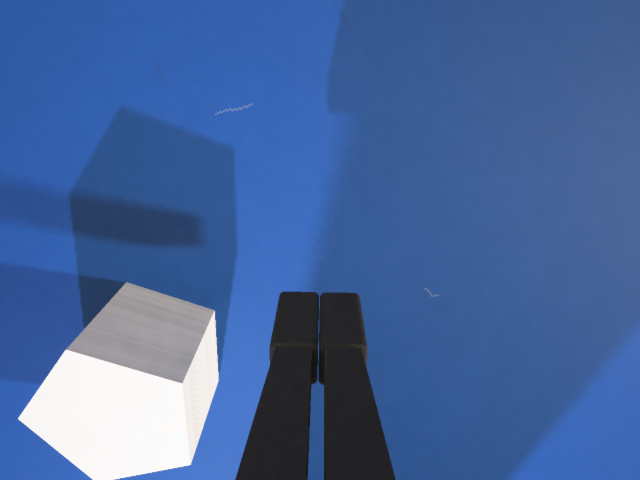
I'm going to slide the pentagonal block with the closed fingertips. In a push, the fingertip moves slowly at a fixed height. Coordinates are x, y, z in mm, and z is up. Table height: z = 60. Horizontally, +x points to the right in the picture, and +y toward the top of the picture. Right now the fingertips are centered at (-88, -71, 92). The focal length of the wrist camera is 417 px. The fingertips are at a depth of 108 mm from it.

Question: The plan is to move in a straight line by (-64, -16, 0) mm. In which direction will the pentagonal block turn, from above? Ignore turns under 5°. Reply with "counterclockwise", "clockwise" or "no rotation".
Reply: counterclockwise

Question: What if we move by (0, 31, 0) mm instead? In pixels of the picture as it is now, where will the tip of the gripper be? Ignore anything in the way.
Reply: (319, 192)

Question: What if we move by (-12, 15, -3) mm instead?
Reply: (271, 252)

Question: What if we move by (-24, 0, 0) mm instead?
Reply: (226, 309)

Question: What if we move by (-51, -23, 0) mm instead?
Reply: (139, 378)
